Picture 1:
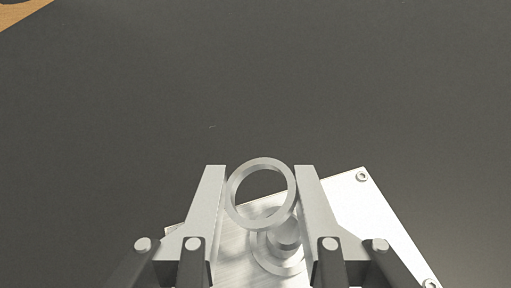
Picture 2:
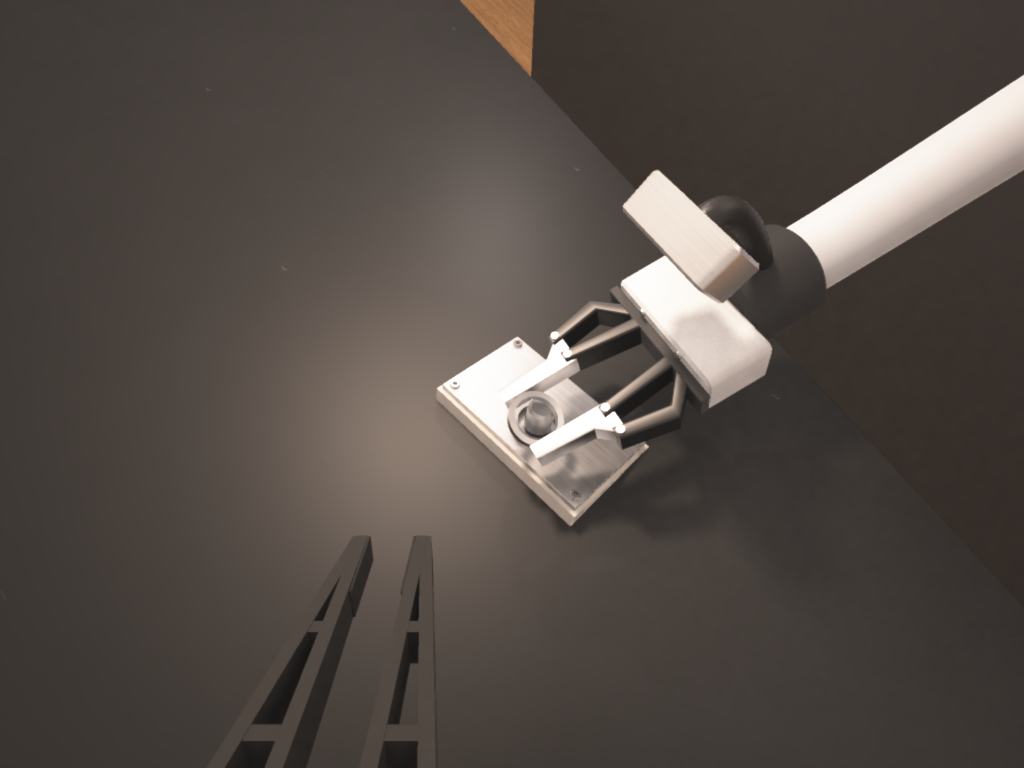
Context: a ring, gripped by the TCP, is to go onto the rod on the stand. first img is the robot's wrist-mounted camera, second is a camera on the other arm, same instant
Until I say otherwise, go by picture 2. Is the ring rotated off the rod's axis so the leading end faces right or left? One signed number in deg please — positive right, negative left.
-12.0
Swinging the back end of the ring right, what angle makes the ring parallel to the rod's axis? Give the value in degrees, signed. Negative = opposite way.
-12.0
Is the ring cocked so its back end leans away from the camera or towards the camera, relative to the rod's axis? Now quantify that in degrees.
Towards, 14.4°
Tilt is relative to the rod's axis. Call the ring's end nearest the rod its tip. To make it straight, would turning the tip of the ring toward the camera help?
Yes
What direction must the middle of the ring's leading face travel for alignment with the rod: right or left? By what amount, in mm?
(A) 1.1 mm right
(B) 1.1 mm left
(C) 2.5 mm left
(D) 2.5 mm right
D
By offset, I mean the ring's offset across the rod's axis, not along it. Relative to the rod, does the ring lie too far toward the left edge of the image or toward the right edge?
It lies too far toward the left edge.
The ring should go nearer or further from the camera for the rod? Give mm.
Further, 16.6 mm.
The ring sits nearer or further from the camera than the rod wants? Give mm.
Nearer, 16.6 mm.
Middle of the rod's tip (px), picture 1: (286, 229)
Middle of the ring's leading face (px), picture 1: (261, 194)
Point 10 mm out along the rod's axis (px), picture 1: (288, 221)
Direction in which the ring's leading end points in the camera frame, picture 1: [0.32, 0.55, 0.77]
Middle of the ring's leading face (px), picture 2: (534, 420)
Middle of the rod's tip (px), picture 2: (542, 407)
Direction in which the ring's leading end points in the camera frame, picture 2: [-0.27, 0.35, 0.89]
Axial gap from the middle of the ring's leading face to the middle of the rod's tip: 6.7 mm
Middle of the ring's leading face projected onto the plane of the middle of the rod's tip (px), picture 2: (532, 427)
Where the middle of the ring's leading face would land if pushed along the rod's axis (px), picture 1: (261, 200)
